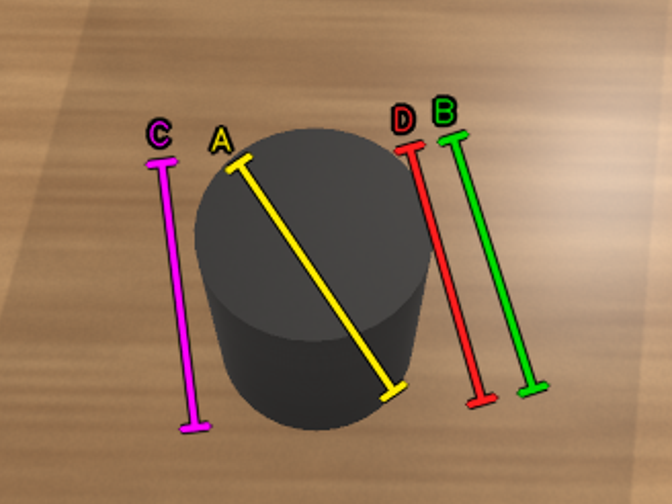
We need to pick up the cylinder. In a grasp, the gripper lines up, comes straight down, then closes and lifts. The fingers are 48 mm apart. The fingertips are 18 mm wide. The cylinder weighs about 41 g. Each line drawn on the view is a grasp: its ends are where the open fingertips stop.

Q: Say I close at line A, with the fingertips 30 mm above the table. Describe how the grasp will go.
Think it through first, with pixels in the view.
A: Open fingertips: (238, 163) and (393, 391)
Way in: clear.
The fingers overlap it by 13 mm from their tips.
Width at the pads: 35 mm
Once gripped, the pads press on it head-on.
Weight: about 41 g
Center of mass: (315, 287), 1 mm horizontally from the middle of where it's gripped
The pads can hold that.
Answer: It's held firmly, and lifts cleanly.
